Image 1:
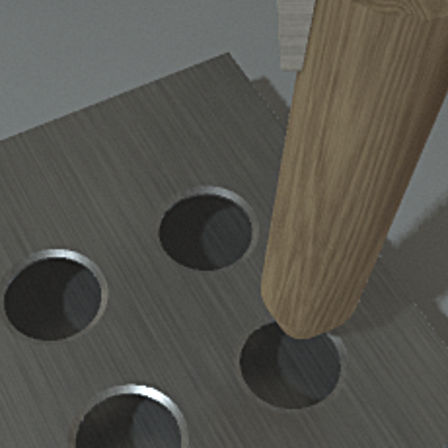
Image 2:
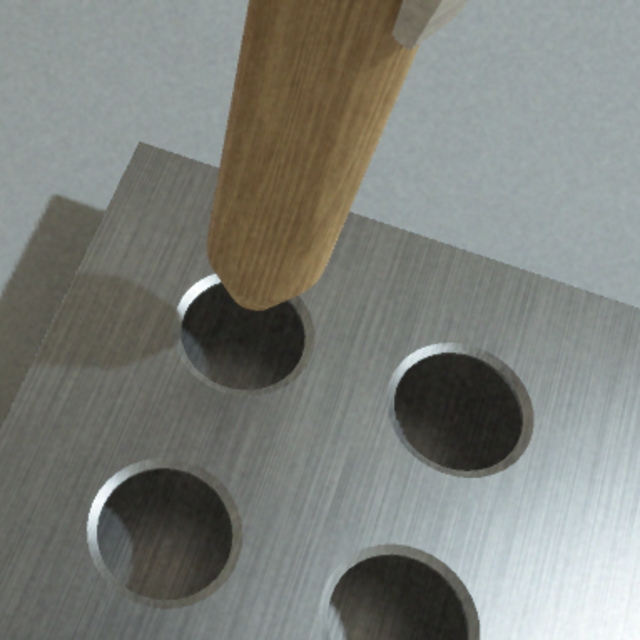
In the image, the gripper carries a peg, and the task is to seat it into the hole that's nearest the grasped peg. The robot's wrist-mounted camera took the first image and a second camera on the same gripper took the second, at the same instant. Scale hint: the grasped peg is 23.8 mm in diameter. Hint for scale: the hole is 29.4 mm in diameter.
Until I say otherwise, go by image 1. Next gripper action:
It's lined up and straight, so guide it straight in.
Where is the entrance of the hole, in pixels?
(290, 361)
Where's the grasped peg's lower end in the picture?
(301, 319)
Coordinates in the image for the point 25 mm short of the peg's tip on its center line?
(318, 261)
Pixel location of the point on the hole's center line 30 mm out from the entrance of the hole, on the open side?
(306, 304)
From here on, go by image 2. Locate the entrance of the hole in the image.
(243, 331)
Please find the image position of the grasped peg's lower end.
(255, 286)
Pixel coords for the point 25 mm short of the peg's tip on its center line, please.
(277, 213)
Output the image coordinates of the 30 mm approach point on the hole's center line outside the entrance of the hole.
(266, 259)
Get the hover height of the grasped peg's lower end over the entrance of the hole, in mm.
21.0
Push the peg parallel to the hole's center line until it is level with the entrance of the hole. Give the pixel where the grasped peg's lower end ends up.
(241, 333)
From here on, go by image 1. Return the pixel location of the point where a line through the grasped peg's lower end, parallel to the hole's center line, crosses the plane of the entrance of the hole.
(290, 357)
